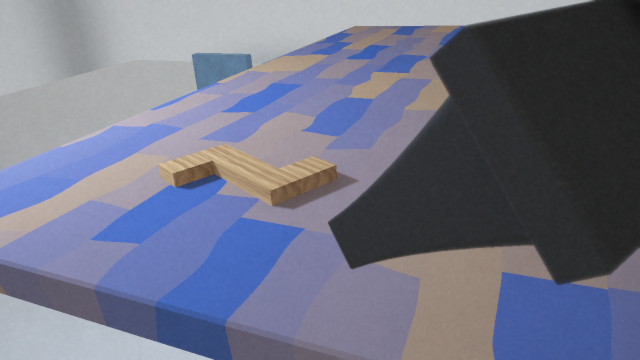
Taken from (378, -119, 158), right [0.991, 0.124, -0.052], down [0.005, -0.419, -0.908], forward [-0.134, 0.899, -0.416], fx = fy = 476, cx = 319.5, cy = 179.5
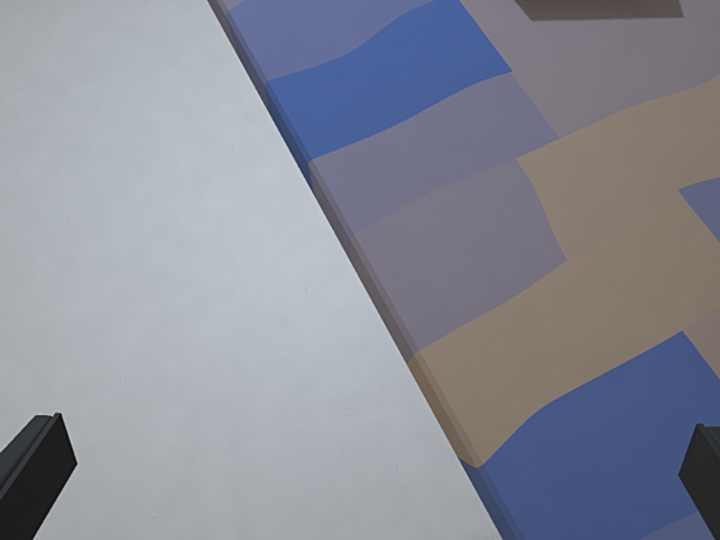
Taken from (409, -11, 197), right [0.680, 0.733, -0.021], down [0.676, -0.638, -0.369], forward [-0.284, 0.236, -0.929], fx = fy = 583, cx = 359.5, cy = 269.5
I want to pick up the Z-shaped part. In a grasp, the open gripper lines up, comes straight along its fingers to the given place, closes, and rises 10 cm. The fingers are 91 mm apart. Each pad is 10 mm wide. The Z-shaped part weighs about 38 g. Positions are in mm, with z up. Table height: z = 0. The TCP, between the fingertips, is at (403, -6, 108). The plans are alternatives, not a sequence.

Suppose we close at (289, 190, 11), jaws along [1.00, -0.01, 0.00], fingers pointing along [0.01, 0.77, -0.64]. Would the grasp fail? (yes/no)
yes

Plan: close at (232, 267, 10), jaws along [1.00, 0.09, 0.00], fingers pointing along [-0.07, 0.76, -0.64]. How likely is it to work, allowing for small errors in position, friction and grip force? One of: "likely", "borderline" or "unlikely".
unlikely

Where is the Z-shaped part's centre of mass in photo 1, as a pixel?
(245, 171)
